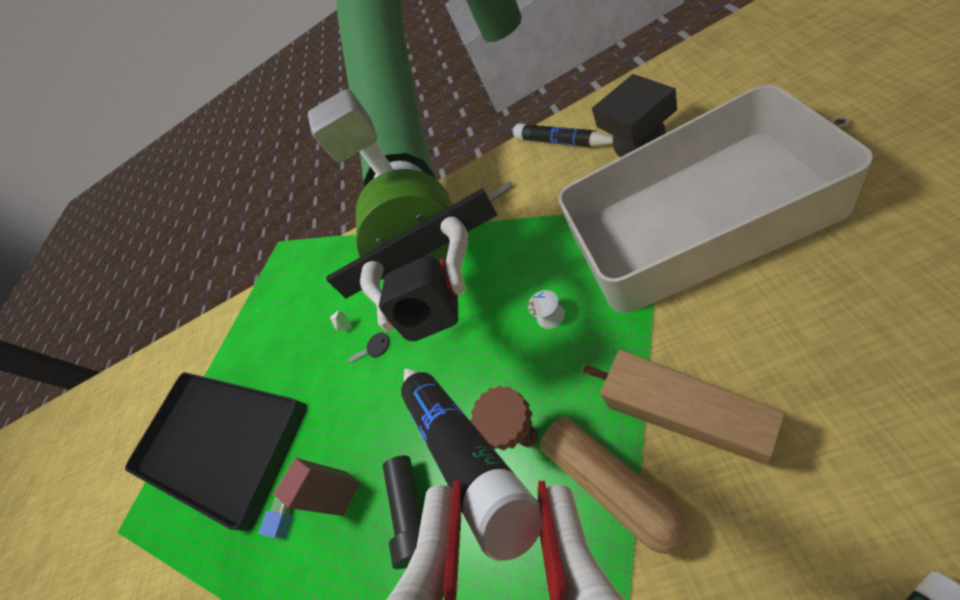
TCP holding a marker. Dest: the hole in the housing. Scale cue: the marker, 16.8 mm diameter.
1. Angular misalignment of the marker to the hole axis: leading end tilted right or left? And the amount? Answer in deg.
13° left
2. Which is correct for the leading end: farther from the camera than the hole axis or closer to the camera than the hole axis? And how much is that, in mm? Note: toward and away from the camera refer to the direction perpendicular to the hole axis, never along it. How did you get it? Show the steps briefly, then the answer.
Leading end at [406, 370], hole at [411, 313]
Gap along the axis ≈ 42.4 mm
Pushed straight in, it lands at [412, 317]
Its miss has a component of 4.3 px farther from the camera
Scale that way ≈ 1.29 px/mm
Offset = 4.3 / 1.29 = 3.3 mm
Answer: 3.3 mm farther
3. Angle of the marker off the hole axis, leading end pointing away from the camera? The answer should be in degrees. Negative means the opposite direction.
32
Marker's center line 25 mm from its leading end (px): [416, 385]
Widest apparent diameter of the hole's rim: 39 px
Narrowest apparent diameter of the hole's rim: 30 px
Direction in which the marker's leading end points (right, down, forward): [-0.35, -0.13, 0.93]
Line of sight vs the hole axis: 40°
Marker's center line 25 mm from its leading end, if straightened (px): [402, 409]
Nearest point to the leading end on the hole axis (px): [406, 365]
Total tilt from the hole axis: 34°
